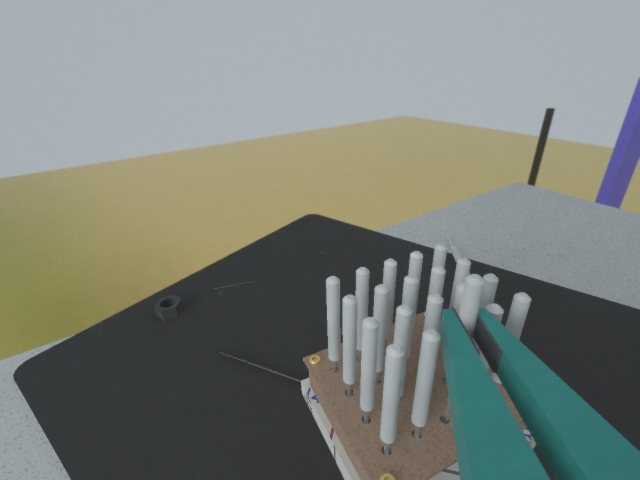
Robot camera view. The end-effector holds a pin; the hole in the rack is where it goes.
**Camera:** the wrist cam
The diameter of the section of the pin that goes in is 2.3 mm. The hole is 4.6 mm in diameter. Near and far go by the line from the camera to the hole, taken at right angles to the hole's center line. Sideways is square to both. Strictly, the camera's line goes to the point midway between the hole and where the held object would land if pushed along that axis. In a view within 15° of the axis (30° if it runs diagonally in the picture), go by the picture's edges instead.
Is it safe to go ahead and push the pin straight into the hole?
Yes. It's lined up and straight, so guide it straight in.
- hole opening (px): (444, 419)
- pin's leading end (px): (446, 419)
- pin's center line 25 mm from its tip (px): (453, 383)
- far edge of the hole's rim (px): (445, 415)
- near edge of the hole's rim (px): (443, 423)
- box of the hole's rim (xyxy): [439, 415, 449, 423]
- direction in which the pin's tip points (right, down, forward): [0.03, 0.89, 0.46]

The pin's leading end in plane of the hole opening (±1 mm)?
yes
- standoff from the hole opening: 0 mm
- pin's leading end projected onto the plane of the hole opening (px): (446, 419)
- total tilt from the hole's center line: 0 degrees
